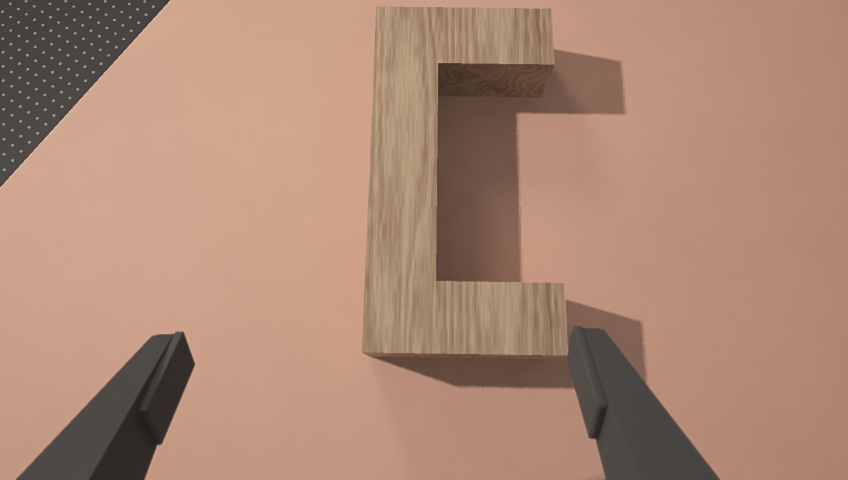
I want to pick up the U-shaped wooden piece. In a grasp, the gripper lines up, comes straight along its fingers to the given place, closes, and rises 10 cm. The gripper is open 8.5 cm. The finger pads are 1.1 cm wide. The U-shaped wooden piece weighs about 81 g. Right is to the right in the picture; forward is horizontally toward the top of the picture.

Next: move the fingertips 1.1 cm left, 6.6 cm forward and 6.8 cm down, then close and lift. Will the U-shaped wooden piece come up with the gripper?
Yes
